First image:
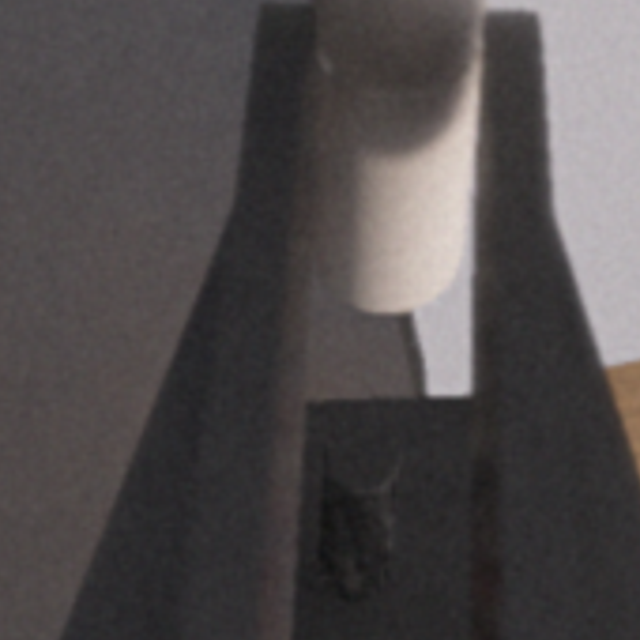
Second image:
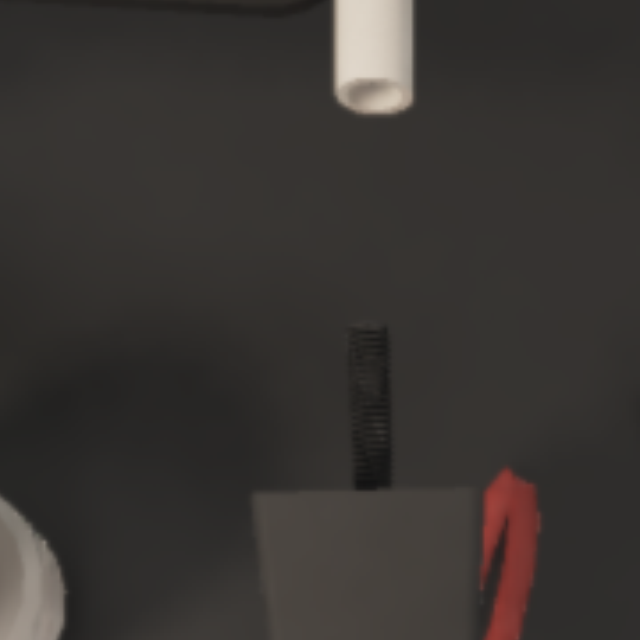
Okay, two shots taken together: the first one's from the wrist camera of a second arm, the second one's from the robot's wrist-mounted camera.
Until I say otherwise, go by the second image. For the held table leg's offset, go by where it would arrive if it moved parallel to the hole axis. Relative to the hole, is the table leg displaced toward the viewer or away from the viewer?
Away from the viewer
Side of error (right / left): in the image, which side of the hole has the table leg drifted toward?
Left
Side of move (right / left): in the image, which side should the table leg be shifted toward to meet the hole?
Right
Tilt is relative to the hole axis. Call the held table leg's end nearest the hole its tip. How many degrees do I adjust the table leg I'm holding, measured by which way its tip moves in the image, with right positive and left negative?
2°
